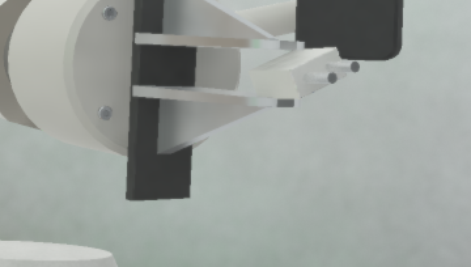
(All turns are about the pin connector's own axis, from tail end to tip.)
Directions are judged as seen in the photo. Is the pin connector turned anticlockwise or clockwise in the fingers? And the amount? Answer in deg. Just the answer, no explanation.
24° anticlockwise
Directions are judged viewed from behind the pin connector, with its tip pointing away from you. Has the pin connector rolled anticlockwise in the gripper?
No
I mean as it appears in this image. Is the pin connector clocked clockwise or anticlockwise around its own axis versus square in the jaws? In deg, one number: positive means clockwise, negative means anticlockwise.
-24
